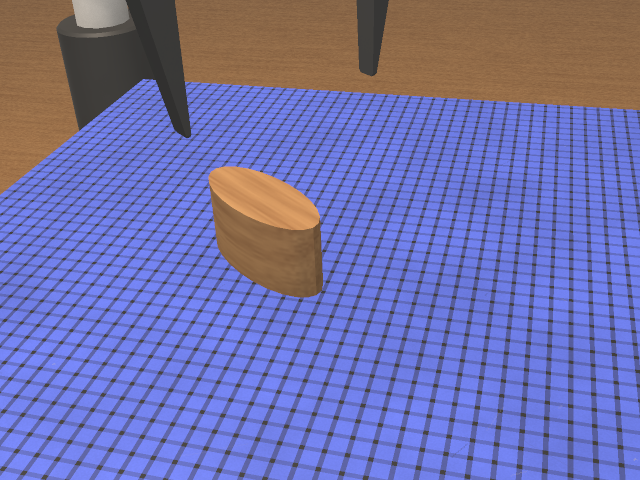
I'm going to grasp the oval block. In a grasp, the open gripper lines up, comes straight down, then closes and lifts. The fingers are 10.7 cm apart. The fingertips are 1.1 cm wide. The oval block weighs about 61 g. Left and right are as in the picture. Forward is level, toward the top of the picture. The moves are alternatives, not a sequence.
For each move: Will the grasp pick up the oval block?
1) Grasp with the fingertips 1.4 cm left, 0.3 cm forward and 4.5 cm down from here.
No.
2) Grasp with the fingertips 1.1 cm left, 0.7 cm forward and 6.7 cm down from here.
Yes.
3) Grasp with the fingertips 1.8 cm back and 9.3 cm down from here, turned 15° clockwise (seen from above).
Yes.
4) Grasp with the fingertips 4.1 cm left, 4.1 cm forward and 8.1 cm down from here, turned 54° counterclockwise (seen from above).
No.
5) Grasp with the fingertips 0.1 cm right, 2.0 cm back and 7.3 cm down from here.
Yes.
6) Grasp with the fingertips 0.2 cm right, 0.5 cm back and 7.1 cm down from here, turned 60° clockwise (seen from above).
Yes.
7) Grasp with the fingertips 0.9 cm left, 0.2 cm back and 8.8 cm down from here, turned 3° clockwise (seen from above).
Yes.
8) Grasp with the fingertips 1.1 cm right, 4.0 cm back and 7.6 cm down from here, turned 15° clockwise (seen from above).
No.
